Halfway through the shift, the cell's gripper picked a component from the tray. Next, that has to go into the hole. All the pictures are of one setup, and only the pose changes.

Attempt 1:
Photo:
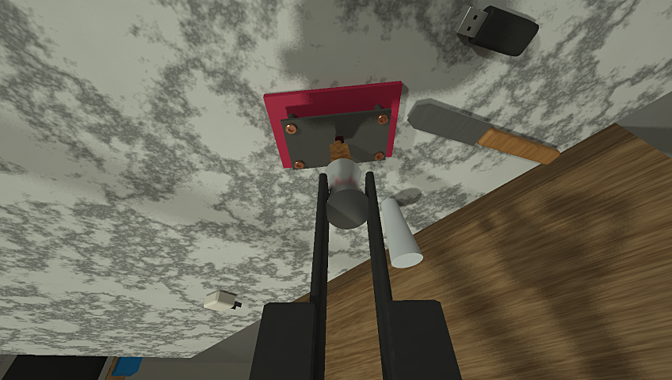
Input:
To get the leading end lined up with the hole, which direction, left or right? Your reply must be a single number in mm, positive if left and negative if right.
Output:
-1.8

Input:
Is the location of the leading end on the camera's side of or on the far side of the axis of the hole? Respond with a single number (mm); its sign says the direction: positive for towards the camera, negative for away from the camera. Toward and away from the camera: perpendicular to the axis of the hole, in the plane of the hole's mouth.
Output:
1.7

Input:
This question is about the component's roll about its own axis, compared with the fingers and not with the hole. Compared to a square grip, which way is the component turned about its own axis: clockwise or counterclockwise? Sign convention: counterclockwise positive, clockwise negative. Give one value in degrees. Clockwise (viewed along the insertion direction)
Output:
1

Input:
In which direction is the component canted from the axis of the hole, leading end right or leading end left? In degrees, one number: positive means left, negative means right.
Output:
0

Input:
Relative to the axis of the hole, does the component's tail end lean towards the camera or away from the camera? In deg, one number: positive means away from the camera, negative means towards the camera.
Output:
-16

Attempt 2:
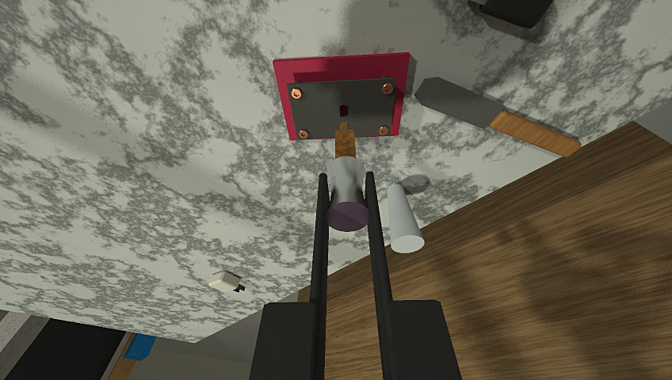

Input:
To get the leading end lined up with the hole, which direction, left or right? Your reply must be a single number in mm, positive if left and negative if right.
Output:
0.0

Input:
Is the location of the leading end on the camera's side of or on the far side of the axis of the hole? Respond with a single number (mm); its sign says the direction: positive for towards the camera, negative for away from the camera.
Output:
0.0

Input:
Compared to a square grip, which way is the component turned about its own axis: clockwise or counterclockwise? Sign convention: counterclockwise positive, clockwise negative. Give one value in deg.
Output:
0

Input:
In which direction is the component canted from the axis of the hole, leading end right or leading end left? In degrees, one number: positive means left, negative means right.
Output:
0

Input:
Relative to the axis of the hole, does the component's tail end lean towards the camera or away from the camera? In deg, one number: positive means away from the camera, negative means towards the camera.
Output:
0

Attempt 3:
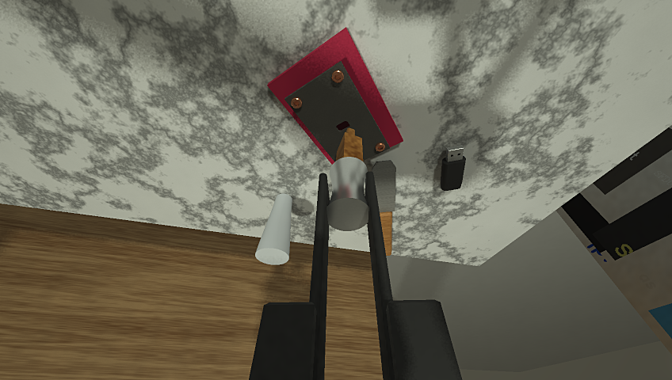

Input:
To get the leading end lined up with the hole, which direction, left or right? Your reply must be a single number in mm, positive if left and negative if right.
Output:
3.9

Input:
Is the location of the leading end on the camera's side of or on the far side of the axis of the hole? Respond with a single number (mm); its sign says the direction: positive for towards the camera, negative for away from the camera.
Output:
2.3

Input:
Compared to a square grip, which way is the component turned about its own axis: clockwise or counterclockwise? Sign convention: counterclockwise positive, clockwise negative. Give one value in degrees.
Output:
-22

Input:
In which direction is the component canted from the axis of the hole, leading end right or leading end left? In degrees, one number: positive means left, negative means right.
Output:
-2

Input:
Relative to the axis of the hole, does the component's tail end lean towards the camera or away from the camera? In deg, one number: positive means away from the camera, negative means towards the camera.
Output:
-5

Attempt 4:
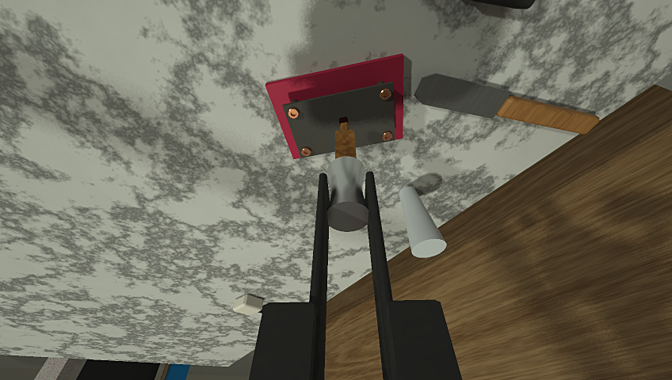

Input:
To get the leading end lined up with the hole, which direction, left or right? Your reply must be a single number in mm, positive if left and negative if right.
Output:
-0.2

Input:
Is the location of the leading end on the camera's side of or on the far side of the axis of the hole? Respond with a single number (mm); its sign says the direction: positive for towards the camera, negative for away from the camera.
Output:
3.2

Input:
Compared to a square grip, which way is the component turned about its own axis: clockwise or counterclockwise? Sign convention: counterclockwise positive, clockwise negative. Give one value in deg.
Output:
0

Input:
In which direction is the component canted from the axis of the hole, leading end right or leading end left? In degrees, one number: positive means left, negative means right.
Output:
-4

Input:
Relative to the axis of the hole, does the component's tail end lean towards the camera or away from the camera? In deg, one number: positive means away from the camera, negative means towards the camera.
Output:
0

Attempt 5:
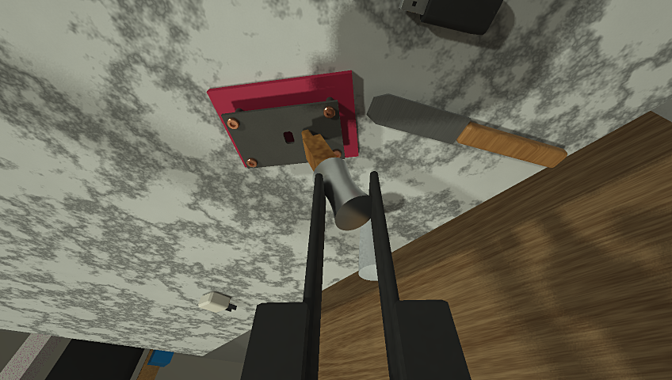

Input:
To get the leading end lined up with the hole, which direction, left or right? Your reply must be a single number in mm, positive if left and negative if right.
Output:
10.1

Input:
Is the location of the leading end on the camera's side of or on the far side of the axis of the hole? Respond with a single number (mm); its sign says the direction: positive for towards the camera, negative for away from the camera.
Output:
5.7

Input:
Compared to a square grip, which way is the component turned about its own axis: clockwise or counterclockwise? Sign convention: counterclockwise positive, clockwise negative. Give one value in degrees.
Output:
1

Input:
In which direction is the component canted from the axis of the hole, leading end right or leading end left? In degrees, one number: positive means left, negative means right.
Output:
21

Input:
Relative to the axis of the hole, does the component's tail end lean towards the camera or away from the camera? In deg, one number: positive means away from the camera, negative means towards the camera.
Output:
-10

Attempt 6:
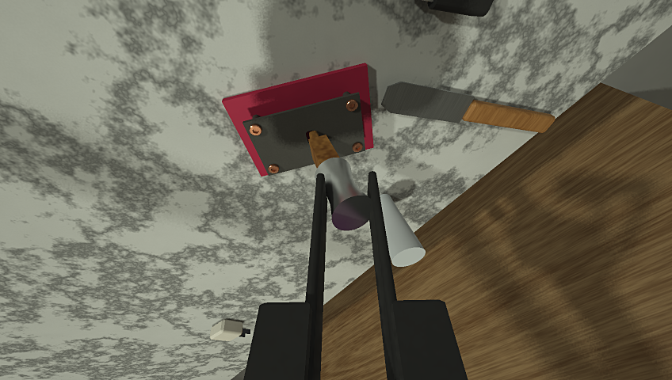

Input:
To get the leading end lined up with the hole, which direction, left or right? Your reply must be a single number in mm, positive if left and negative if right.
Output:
1.5

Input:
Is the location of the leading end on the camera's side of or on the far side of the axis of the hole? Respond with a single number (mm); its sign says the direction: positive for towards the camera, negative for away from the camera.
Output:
0.4

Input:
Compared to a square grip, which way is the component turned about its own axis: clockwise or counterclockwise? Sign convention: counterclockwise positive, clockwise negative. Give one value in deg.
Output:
4

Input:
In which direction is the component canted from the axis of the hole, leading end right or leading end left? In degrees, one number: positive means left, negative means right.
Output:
7

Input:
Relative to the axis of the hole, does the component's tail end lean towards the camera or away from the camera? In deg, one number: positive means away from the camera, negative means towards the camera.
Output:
-2

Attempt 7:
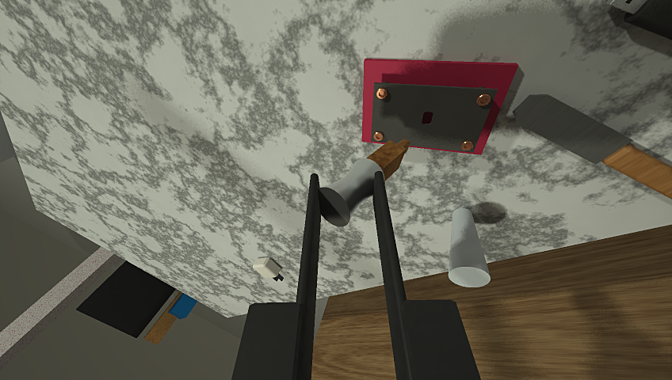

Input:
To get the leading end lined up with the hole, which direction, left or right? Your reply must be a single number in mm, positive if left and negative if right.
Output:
-11.7

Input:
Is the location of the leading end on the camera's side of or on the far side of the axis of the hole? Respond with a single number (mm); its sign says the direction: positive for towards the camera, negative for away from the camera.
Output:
-6.4

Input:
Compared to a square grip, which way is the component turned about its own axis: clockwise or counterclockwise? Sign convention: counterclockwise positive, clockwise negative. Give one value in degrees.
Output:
-14

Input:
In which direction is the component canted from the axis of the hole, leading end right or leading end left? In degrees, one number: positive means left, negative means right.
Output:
-21

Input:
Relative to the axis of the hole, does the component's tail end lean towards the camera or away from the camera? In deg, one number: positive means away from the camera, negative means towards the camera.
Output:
-6

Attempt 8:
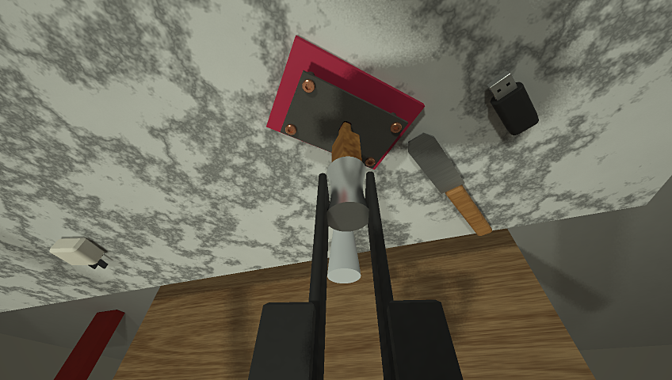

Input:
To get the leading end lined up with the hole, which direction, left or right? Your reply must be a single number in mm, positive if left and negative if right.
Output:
-0.2

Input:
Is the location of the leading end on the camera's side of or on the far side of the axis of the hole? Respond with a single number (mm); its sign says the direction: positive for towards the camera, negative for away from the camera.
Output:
0.2

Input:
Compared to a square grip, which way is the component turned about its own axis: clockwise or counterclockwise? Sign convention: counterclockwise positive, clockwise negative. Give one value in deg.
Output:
-29

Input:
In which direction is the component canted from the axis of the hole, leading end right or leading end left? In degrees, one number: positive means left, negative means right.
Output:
0

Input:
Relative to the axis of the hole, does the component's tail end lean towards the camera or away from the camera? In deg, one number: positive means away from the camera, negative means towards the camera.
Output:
0
